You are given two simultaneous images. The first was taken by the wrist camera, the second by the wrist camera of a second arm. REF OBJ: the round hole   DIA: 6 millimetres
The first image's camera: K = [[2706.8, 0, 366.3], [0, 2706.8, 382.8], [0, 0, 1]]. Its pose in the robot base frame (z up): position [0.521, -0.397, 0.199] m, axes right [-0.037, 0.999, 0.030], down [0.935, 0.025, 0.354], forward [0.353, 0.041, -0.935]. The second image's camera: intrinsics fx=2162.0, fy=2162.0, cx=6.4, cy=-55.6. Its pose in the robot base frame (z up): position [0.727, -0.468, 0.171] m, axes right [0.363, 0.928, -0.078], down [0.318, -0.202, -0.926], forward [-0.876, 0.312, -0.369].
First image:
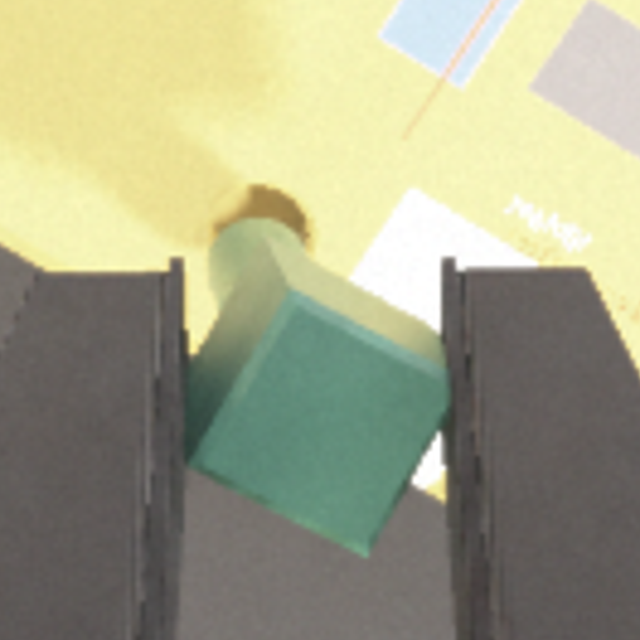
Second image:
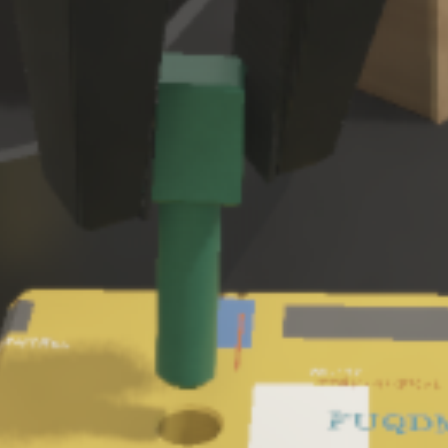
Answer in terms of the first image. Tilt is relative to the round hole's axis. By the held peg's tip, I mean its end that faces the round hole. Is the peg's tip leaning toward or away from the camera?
It's leaning away from the camera.

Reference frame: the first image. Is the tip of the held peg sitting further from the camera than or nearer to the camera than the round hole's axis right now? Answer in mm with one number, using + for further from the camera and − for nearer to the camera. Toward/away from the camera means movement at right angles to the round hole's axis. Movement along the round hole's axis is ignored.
0.0

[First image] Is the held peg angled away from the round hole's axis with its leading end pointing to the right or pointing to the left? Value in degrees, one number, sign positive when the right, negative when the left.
-7

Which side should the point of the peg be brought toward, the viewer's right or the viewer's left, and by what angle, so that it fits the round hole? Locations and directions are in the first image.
The viewer's right, 7°
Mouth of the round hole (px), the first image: (256,236)
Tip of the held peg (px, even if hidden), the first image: (254,264)
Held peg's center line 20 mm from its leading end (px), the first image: (300,362)
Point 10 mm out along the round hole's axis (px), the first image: (255,293)
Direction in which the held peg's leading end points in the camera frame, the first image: [-0.15, -0.28, 0.95]
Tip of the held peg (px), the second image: (185,379)
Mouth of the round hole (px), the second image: (188,424)
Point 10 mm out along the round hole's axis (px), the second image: (183,333)
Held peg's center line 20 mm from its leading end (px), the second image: (190,179)
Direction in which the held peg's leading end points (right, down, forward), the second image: [0.00, 0.97, 0.26]
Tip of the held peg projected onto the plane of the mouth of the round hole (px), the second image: (187,424)
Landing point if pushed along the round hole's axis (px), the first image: (255,237)
